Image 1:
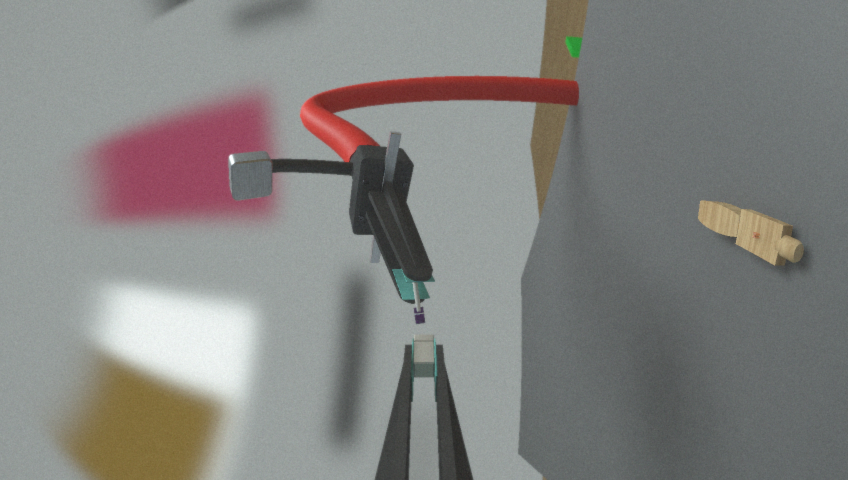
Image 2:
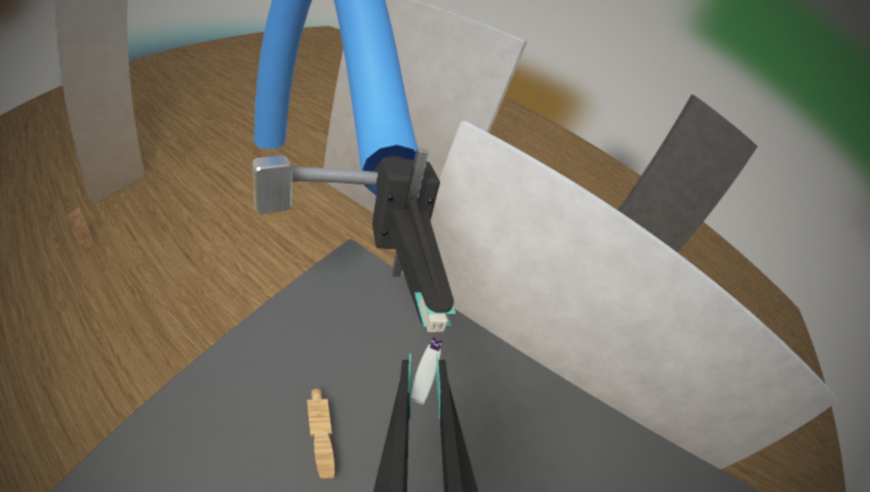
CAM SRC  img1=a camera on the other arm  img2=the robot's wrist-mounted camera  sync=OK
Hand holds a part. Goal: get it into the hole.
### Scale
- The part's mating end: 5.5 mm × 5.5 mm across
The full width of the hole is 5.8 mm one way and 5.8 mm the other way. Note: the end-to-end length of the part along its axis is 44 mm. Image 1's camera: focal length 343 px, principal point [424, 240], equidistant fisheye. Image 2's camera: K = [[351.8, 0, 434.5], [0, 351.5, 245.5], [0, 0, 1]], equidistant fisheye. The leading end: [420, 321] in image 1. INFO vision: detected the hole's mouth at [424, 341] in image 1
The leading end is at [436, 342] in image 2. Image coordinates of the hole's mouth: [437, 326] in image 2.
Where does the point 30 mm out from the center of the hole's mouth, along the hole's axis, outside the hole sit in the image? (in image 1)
[424, 312]
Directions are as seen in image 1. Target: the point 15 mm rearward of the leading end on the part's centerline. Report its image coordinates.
[417, 299]
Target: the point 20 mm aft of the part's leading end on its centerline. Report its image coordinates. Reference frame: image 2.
[428, 366]
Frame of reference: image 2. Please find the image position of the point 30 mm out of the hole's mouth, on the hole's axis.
[451, 368]
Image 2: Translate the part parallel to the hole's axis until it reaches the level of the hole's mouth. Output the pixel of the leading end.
[431, 324]
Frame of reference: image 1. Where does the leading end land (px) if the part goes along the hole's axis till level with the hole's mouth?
[420, 334]
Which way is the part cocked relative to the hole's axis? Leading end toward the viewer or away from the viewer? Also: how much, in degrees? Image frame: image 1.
Away, 28°
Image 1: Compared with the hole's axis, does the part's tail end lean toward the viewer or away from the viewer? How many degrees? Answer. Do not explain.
Toward, 28°
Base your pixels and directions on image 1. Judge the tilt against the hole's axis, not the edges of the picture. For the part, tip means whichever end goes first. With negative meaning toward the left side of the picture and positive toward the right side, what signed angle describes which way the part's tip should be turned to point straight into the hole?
-7°
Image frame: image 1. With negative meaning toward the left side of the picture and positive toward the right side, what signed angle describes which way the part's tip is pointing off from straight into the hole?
+7°
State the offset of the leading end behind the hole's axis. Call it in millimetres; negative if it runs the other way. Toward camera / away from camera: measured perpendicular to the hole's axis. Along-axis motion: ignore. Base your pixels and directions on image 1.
-4
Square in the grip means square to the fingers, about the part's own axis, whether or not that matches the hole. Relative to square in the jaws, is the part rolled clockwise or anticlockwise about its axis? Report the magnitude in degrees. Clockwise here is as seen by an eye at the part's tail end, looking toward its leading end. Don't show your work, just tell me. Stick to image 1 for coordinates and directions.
Clockwise, 17°
